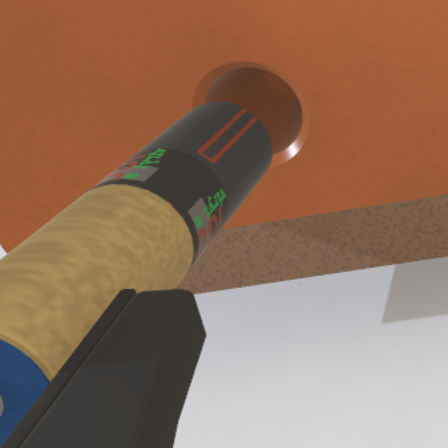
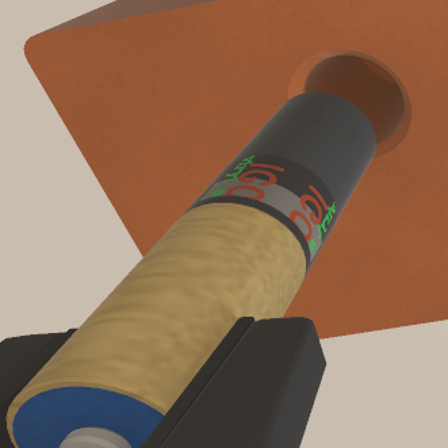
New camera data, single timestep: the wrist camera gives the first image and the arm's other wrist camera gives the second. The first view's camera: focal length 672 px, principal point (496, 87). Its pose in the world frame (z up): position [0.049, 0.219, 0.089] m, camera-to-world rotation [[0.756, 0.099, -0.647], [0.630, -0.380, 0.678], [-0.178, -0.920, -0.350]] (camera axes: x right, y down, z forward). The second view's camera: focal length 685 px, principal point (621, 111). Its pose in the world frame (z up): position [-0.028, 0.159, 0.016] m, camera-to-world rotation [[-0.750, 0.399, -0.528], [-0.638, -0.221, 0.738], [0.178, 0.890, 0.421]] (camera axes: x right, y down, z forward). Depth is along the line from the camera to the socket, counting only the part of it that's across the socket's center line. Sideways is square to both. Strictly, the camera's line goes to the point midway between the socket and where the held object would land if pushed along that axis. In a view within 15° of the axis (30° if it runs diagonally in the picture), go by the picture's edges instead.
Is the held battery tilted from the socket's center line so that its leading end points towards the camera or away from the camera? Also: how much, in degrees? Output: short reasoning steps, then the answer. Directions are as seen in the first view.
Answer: If it were straight, the held battery would be seen about 34° from end-on
It's seen about 32° from end-on
Its tail end leans 34 - 32 = 2° towards the camera, so its leading end points away from the camera
So: 2° away

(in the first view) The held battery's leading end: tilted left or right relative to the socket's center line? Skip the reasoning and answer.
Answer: Right
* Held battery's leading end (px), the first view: (225, 145)
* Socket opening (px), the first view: (250, 116)
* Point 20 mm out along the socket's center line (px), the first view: (199, 174)
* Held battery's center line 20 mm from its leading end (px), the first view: (160, 211)
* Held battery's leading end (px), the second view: (326, 135)
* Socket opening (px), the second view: (350, 106)
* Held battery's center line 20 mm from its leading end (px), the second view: (266, 218)
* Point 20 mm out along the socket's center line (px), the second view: (298, 170)
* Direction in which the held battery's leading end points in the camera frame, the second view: [-0.03, -0.46, 0.89]
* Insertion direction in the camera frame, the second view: [-0.02, -0.42, 0.91]
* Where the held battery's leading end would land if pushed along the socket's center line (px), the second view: (351, 105)
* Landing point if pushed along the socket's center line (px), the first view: (250, 117)
